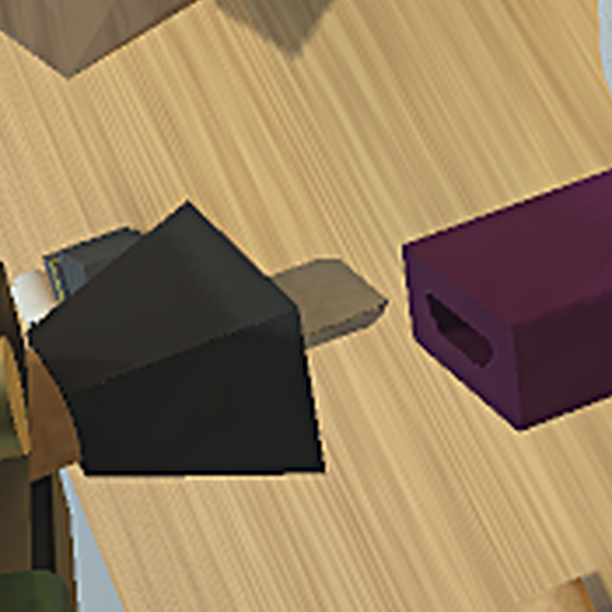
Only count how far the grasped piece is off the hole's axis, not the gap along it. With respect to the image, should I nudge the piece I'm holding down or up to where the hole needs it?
down
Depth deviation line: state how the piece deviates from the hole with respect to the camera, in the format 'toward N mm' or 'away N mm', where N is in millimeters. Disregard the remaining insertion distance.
toward 10 mm
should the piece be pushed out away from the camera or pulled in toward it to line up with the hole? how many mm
pushed out away from the camera, 10 mm
